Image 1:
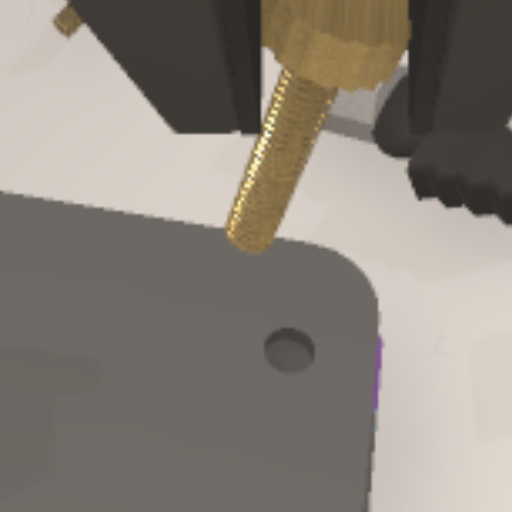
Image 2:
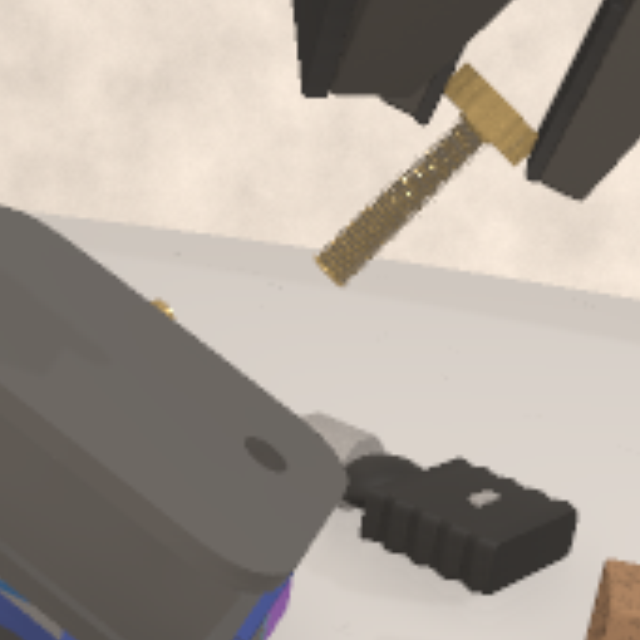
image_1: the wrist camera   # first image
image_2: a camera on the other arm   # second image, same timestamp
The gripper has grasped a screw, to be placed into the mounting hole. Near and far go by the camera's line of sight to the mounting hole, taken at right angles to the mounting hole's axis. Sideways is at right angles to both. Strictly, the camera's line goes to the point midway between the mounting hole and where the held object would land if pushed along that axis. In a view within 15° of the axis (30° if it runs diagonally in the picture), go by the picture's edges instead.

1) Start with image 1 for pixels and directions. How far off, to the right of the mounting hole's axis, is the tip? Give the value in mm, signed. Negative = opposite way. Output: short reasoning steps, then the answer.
Tip at x=248, y=234, mounting hole at x=289, y=350
Gap along the axis ≈ 27.2 mm
Pushed straight in, it lands at x=232, y=346
Its miss has a component of 56.6 px to the left
Scale that way ≈ 7.12 px/mm
Offset = 56.6 / 7.12 = 7.9 mm
Answer: -7.9

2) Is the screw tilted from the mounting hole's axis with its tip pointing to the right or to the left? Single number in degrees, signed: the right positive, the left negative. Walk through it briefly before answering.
Tip at x=248, y=234
30 mm back along its center line: x=334, y=19
If it were straight, that would be at x=276, y=40
The difference has a component of 52.2 px to the right
At about 11.02 px/mm, that's 52.2 / 11.02 = 4.7 mm
Its rear end leans asin(4.7 / 30) = 9° that way, so its tip points to the left
Answer: -9

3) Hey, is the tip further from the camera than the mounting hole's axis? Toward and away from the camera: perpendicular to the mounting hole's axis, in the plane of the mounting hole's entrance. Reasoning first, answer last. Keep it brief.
Image 1: tip at x=248, y=234, mounting hole at x=289, y=350
Image 2: tip at x=328, y=272, mounting hole at x=265, y=454
Let g be the gap along the axis, d the offset away from image 1's camera, and s the offset to the right in image 1
s ≈ -8.0 mm
In image 1 it looks 11.9 mm out along the axis: 0.49 g + 0.87 d + 0.05 s = 11.9
In image 2 it looks 24.5 mm out along the axis: 0.91 g + 0.41 d - 0.03 s = 24.5
Solving: g = 27.2 mm, d = -1.2 mm
Answer: no

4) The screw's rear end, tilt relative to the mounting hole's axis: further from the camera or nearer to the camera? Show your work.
If it were straight, the screw would be seen about 35° from end-on
It's seen about 45° from end-on
Its rear end leans 45 - 35 = 10° further from the camera, so its tip points nearer to the camera
Answer: further
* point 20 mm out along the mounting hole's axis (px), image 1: x=308, y=273
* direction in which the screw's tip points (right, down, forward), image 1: [-0.31, 0.52, 0.79]
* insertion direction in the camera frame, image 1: [-0.14, 0.42, 0.90]
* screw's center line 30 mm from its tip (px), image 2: x=488, y=116
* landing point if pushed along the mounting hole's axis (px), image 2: x=219, y=421
